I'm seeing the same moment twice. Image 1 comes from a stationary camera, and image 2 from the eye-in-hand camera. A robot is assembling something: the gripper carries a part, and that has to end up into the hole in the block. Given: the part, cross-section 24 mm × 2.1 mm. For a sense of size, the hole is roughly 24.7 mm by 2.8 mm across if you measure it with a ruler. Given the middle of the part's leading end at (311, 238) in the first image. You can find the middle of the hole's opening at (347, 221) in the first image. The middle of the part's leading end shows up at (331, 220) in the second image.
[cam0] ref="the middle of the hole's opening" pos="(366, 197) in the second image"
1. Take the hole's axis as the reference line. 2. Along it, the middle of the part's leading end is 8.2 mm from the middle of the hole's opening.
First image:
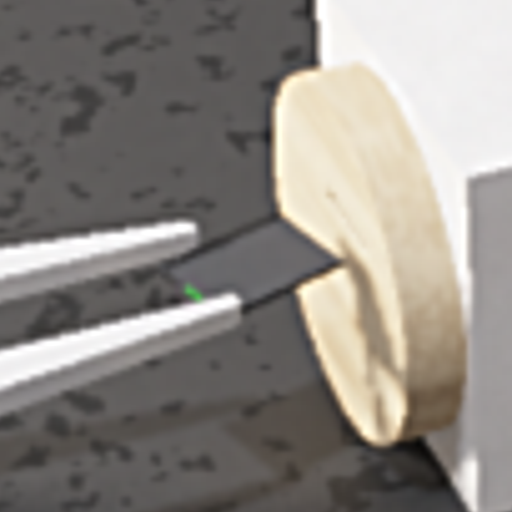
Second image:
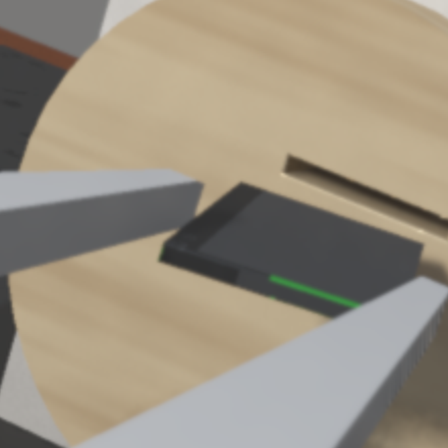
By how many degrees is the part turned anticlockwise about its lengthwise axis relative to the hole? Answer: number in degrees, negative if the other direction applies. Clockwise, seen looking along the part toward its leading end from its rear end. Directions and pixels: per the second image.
-0.5
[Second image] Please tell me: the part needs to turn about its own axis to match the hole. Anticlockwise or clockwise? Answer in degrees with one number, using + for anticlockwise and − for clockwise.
0.5
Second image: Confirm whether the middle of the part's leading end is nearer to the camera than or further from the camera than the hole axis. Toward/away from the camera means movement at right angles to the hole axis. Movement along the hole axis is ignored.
Further
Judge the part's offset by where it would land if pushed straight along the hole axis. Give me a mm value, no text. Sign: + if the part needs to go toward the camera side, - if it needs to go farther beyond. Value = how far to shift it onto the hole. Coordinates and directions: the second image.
2
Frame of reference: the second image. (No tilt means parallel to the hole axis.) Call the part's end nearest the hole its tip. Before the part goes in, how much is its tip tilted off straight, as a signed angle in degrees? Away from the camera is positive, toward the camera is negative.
+13.2°
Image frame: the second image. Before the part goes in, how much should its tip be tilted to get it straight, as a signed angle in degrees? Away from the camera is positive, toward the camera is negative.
-13.2°
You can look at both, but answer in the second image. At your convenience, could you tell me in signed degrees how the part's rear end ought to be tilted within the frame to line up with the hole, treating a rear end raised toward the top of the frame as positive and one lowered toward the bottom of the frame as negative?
+9.3°
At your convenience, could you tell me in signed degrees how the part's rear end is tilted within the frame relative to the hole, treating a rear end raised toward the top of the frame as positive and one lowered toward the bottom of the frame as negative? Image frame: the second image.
-9.3°
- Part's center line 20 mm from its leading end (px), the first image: (235, 273)
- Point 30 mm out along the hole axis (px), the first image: (215, 255)
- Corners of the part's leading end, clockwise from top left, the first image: (279, 210), (344, 259), (344, 267), (279, 218)
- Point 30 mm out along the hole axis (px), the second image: (257, 227)
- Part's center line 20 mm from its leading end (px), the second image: (302, 260)
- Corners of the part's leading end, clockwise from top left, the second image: (241, 181), (425, 243), (419, 258), (236, 196)
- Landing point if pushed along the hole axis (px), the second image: (357, 212)
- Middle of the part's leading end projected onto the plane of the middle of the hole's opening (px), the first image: (347, 229)
